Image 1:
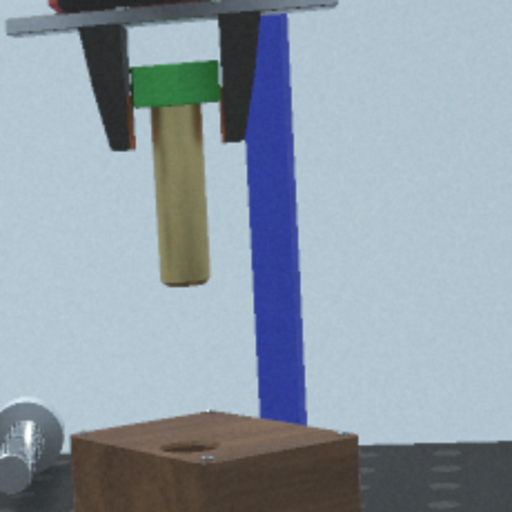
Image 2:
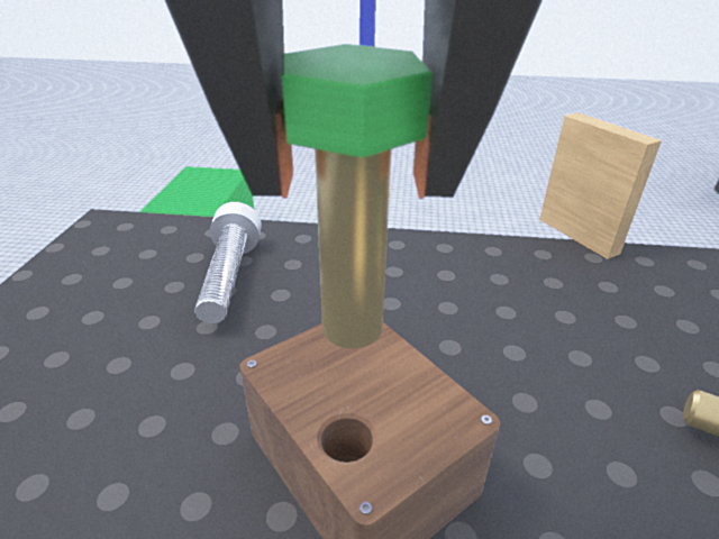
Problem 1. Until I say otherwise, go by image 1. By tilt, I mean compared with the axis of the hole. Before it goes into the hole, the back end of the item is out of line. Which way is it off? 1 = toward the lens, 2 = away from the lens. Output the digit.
1
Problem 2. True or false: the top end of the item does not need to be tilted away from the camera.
False
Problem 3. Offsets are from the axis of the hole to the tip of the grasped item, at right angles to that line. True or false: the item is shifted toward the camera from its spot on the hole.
True
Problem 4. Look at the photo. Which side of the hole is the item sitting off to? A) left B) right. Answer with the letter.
B
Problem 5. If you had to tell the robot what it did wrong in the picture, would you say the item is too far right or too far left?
I'd say it's too far right.
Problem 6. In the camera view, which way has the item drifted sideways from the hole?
To the right
